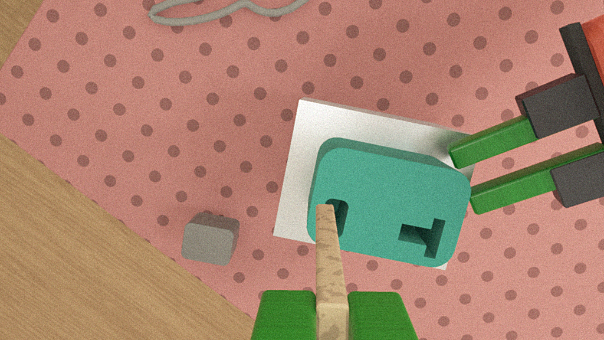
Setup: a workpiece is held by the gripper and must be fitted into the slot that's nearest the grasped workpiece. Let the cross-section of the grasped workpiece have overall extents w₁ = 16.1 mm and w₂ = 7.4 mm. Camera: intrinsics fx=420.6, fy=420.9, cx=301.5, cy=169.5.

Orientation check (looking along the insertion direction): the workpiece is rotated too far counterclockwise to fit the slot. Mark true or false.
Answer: True

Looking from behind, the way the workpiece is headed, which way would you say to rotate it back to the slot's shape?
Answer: Clockwise.

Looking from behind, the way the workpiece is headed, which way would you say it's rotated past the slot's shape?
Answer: Counterclockwise.

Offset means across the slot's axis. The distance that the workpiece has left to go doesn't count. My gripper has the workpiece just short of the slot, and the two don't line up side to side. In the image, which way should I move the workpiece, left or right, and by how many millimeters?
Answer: Right, 4.7 mm

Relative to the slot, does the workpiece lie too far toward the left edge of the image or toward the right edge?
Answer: It lies too far toward the left edge.

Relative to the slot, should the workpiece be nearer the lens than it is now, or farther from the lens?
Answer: Farther

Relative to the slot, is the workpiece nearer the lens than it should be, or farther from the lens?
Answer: Nearer

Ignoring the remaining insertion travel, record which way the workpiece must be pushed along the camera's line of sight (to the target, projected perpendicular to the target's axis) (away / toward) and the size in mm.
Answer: Away, 12.7 mm
